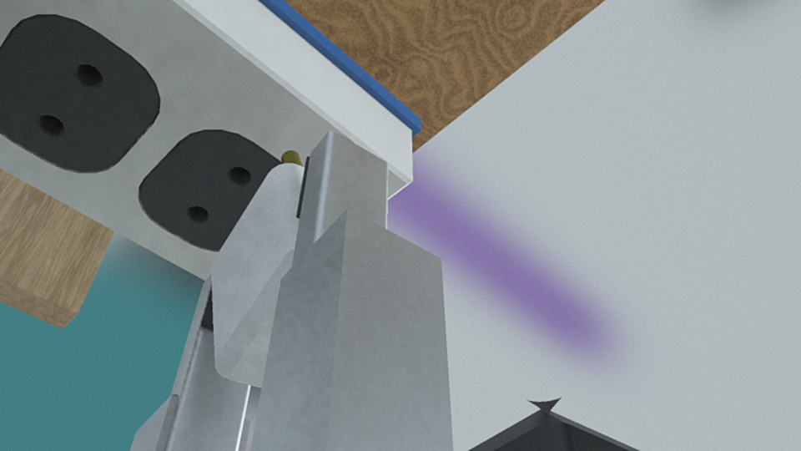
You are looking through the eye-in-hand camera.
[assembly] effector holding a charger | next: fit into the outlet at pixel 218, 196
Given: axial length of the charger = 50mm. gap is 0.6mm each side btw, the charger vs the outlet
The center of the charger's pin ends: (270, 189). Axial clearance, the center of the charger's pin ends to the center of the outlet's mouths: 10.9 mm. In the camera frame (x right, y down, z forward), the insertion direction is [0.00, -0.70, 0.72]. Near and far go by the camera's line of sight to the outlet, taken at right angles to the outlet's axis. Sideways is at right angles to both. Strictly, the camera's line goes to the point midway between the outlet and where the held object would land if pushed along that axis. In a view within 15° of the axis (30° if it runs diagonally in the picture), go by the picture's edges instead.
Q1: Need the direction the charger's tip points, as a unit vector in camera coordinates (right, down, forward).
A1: [-0.26, -0.54, 0.80]

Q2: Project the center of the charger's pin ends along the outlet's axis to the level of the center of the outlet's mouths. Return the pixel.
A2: (276, 160)

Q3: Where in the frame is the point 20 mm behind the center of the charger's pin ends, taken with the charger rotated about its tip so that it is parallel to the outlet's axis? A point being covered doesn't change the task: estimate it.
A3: (256, 250)

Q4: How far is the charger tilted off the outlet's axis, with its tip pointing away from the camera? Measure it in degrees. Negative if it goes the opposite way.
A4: 15

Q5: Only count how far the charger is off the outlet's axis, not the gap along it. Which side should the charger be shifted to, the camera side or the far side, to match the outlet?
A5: The far side, 17 mm.

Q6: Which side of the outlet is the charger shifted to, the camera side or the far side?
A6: The camera side, 17 mm.

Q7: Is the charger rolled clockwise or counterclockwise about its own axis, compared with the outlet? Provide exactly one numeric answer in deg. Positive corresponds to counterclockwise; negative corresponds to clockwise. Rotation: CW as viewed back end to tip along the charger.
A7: 8

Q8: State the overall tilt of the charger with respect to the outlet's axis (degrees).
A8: 18
